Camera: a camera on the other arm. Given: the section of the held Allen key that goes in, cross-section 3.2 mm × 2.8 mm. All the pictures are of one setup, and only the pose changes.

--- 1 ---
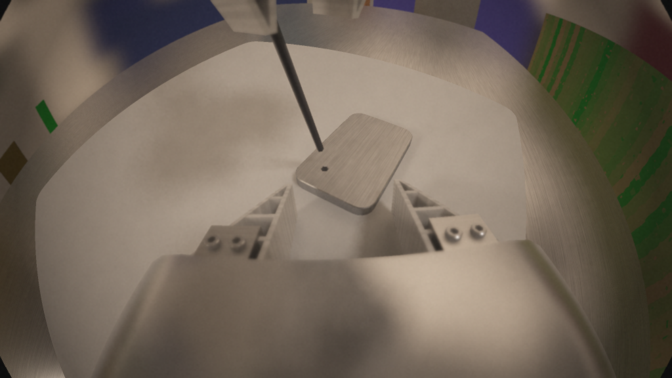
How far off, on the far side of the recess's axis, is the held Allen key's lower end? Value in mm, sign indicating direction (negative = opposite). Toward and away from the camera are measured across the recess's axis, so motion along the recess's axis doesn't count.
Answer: 2
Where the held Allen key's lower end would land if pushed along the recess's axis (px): (321, 165)

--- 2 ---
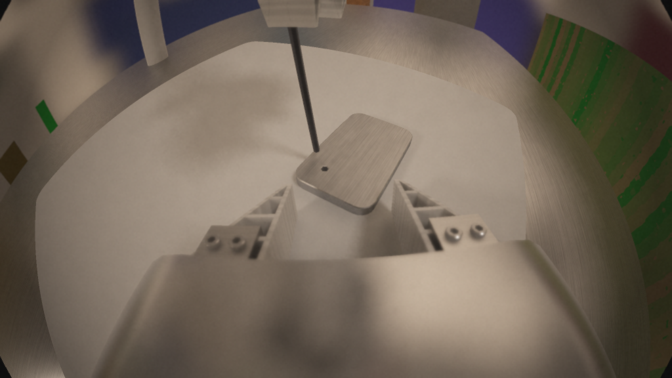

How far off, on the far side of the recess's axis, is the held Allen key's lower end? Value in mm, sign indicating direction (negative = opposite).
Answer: 9
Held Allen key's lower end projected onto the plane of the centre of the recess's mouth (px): (317, 155)

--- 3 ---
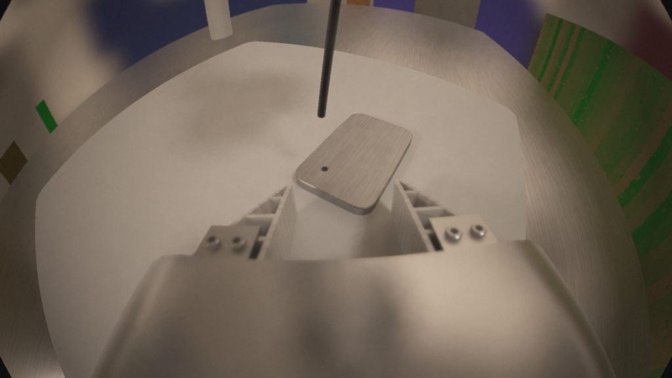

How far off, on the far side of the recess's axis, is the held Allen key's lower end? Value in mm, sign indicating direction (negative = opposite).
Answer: 1
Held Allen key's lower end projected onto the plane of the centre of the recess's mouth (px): (322, 167)

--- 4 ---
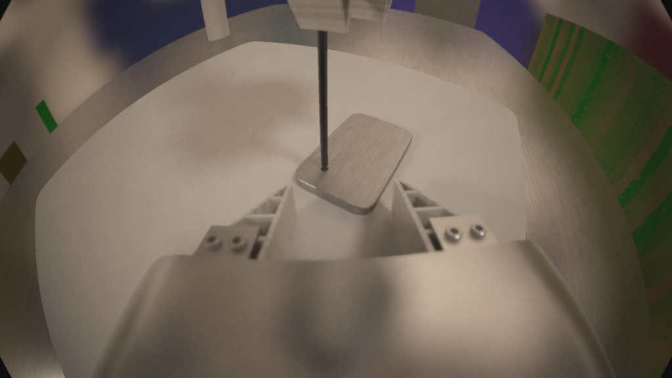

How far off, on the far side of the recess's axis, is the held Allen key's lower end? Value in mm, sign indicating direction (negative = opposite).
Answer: 0
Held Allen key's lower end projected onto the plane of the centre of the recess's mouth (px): (324, 168)

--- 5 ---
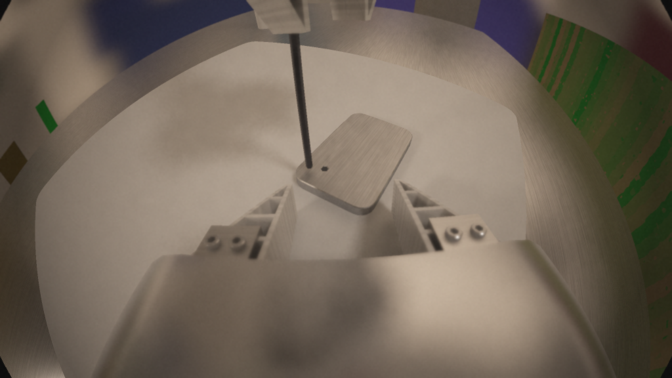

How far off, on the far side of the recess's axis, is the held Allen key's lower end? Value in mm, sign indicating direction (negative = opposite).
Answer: 0
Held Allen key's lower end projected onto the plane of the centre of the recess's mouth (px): (309, 169)

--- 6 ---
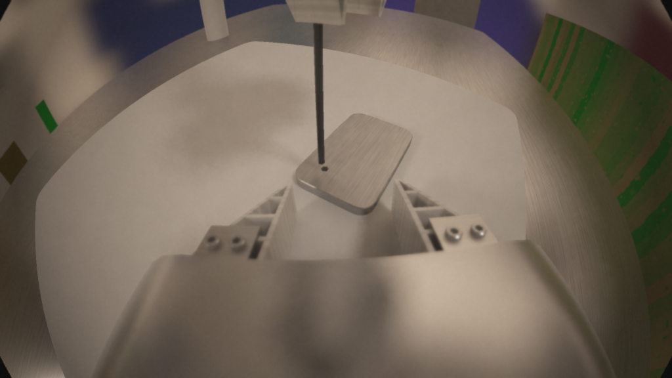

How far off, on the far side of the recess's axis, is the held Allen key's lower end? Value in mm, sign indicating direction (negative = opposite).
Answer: -1
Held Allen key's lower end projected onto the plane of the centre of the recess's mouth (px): (321, 169)

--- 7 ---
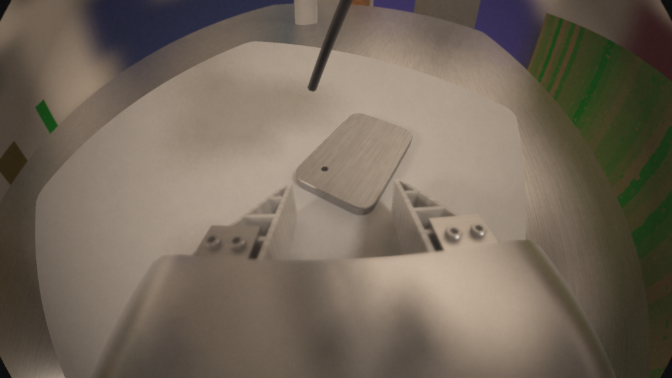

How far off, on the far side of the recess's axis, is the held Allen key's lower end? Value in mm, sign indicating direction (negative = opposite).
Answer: -2
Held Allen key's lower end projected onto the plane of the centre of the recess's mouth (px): (316, 172)

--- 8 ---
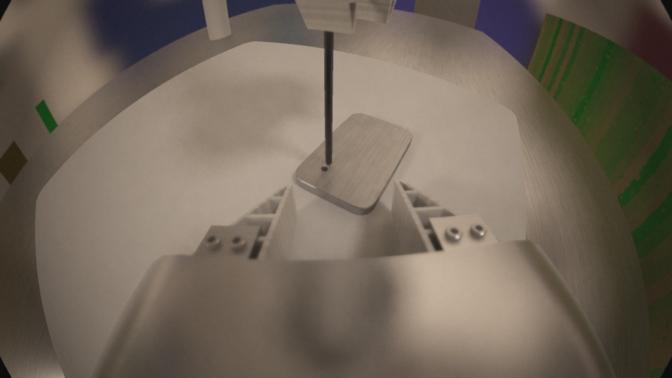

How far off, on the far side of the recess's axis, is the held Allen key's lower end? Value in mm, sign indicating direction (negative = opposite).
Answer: 2
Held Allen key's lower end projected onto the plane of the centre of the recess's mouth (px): (328, 164)
